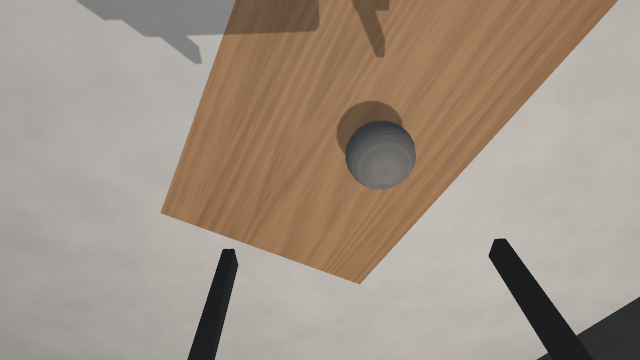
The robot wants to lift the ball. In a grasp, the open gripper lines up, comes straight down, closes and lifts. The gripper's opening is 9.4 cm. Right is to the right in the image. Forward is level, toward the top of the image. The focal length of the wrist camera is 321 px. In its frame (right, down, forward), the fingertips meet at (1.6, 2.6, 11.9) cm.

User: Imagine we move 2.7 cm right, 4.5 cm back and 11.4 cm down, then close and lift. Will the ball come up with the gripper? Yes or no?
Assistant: No
